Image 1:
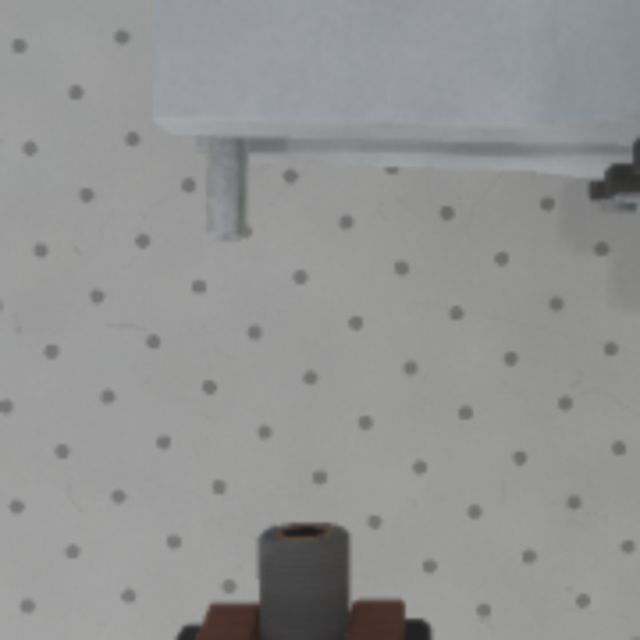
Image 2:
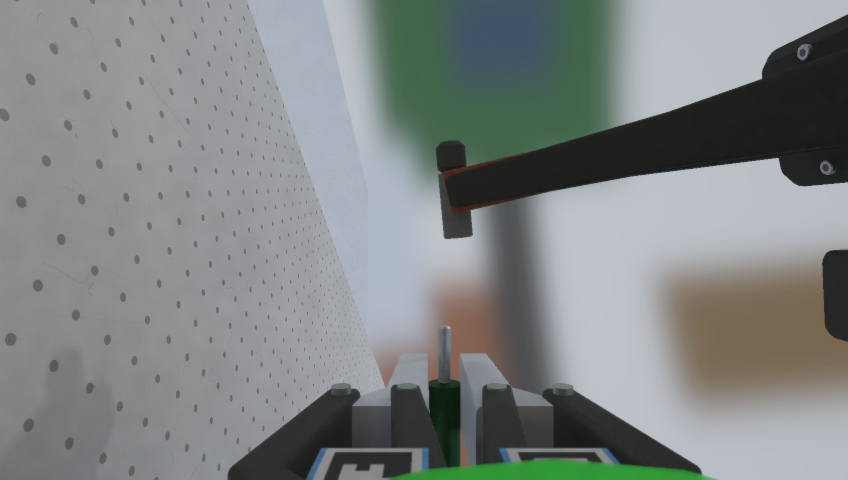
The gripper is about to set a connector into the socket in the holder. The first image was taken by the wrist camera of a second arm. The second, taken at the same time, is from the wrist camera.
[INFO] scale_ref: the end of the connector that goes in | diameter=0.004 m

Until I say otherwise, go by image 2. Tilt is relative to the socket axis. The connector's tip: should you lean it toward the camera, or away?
toward
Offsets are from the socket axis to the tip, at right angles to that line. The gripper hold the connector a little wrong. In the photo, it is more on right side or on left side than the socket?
Left side
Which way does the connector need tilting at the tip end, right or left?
Left
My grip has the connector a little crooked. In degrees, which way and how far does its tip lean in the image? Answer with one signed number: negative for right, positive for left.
-5°
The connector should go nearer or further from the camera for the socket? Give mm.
Nearer, 7.6 mm.
